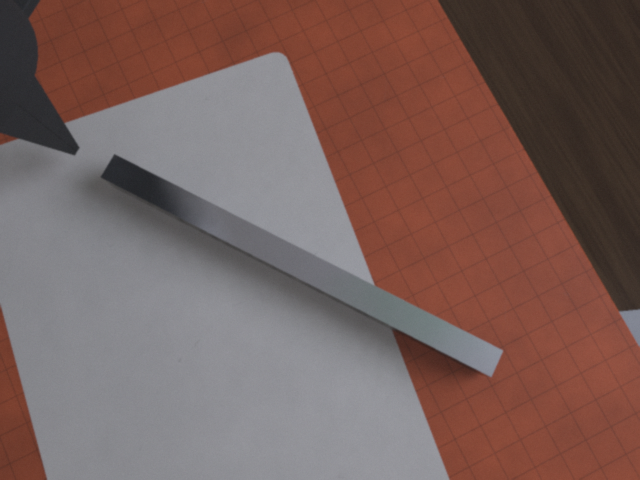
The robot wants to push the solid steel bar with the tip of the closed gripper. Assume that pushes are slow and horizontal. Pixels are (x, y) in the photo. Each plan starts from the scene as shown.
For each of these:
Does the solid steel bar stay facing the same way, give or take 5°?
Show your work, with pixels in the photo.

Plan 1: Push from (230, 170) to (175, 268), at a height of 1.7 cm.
Center of mass: (296, 264)
Looking along the push, its line passes 6.3 cm right of the center of mass.
Pushing on the right turns it counterclockwise.
Answer: No.

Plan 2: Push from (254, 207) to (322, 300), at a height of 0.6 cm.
Center of mass: (296, 264)
The line of the push goes through the center of mass.
That leaves almost no lever to turn it.
Answer: Yes.

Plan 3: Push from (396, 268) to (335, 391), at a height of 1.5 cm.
Center of mass: (296, 264)
Looking along the push, its line passes 5.5 cm left of the center of mass.
Pushing on the left turns it clockwise.
Answer: No.

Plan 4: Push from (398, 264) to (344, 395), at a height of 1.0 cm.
Center of mass: (296, 264)
Looking along the push, its line passes 5.7 cm left of the center of mass.
Pushing on the left turns it clockwise.
Answer: No.

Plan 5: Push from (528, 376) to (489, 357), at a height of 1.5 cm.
Center of mass: (296, 264)
The line of the push goes through the center of mass.
That leaves almost no lever to turn it.
Answer: Yes.
